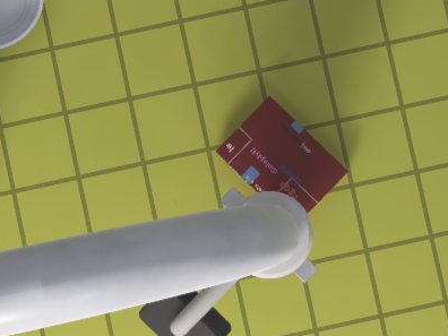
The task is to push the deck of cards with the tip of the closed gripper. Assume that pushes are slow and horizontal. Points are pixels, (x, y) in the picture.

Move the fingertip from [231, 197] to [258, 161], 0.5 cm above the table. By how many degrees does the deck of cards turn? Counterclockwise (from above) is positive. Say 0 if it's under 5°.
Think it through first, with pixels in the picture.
In the picture, it goes mostly up.
The center of mass is at [281, 162].
The push's line passes left of the center of mass.
Pushing up, left of the center of mass, turns it clockwise.
Answer: -13
